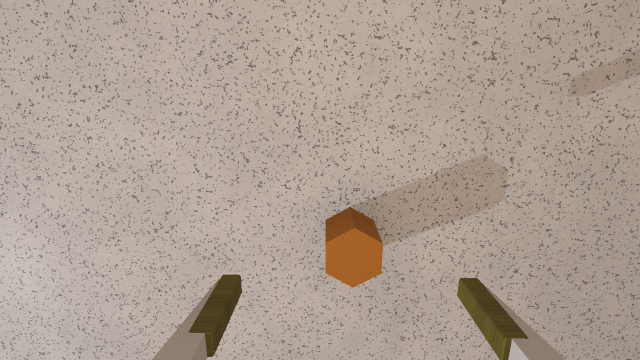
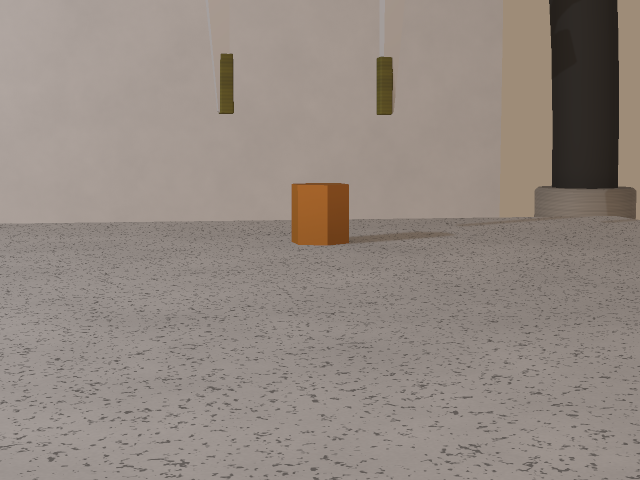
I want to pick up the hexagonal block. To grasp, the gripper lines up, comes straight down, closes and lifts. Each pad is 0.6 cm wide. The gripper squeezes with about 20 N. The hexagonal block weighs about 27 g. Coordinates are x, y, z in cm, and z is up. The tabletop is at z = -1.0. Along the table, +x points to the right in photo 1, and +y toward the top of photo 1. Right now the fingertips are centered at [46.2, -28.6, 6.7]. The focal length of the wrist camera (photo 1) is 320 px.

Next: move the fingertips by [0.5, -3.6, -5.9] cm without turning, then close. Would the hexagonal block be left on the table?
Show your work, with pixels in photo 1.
Open fingertips: [277, 283] and [422, 285]
Their height above the table: 1.9 cm
Way in: clear.
Between the pads: nothing. They close 0.6 cm to the side of it.
Answer: Yes.
